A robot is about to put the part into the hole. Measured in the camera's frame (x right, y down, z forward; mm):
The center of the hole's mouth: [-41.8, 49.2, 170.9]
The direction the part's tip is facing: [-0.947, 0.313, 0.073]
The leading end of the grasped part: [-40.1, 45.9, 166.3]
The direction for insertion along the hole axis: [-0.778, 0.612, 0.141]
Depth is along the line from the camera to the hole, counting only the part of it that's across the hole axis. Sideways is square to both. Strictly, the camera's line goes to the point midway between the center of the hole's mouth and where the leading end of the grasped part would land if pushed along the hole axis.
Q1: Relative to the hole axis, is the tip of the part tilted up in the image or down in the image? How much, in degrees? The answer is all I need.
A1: up, 19°

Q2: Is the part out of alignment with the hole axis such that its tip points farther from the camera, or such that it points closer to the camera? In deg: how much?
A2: closer, 5°

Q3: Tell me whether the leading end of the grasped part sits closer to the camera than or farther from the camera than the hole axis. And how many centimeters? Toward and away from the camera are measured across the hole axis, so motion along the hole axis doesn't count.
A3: closer, 0.4 cm
